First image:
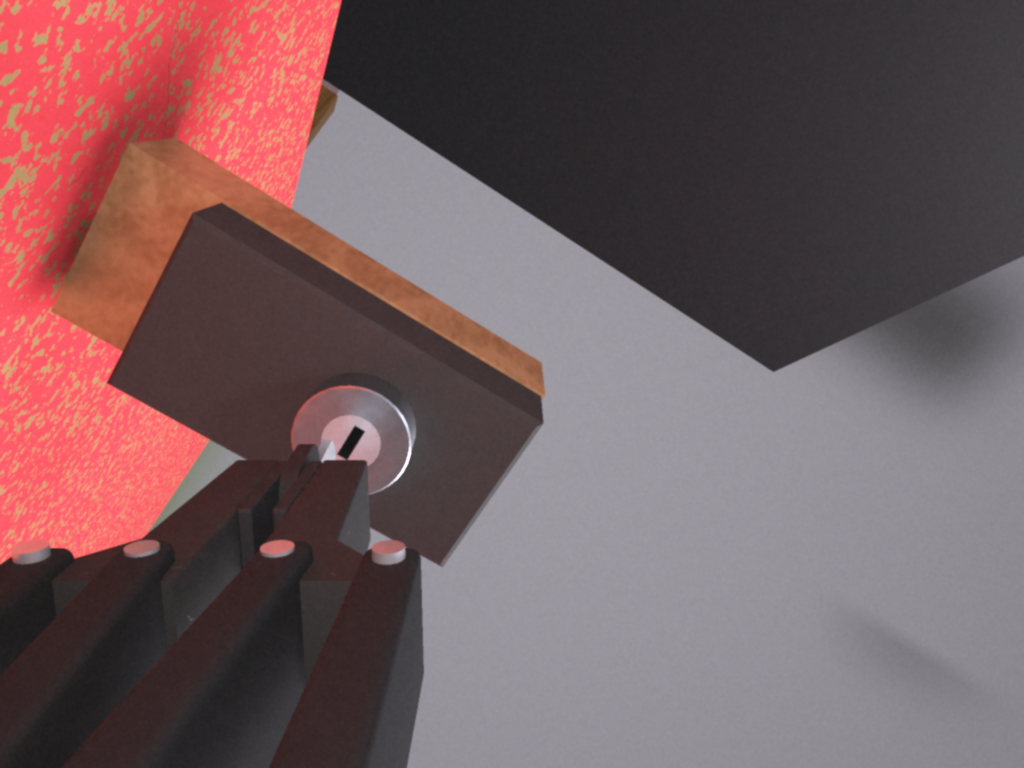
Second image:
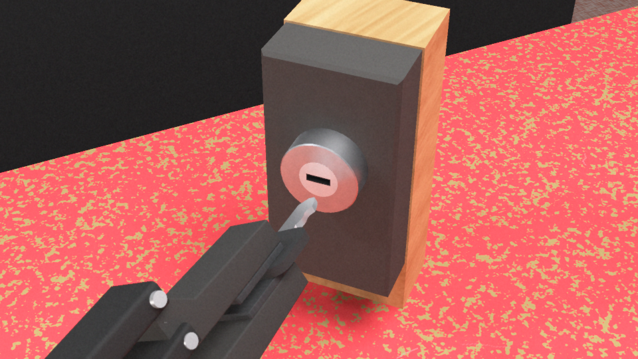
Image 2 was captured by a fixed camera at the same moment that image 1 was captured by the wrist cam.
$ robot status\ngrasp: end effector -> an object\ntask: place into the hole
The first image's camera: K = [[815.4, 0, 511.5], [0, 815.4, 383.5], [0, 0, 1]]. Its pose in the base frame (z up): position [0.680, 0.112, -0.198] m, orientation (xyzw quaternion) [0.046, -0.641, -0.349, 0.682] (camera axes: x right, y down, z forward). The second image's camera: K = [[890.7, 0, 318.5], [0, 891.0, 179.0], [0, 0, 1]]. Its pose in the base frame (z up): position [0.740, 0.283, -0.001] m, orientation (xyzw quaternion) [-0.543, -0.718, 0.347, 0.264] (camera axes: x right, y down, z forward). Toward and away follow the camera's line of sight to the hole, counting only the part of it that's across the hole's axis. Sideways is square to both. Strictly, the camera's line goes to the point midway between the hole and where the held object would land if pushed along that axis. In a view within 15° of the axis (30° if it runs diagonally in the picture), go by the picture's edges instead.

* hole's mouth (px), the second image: x=318, y=179

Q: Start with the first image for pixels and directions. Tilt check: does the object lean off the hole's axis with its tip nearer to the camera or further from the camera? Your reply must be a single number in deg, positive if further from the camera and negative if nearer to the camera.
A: 3.1
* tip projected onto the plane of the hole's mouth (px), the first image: x=337, y=439
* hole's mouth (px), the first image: x=351, y=442
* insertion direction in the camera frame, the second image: [0.38, -0.57, 0.73]
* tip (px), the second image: x=313, y=200
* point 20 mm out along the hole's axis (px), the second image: x=294, y=215
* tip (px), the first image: x=330, y=452
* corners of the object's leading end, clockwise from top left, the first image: x=325, y=447, x=335, y=447, x=335, y=457, x=326, y=457
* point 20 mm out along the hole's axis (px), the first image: x=333, y=479

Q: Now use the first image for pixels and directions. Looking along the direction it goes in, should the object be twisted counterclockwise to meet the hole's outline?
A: No.

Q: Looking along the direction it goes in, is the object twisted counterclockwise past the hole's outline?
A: Yes.
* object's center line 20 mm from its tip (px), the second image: x=285, y=235
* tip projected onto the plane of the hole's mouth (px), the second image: x=321, y=187
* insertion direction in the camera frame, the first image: [0.00, -0.33, 0.95]

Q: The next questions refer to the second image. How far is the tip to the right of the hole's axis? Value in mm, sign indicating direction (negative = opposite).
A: 2.4
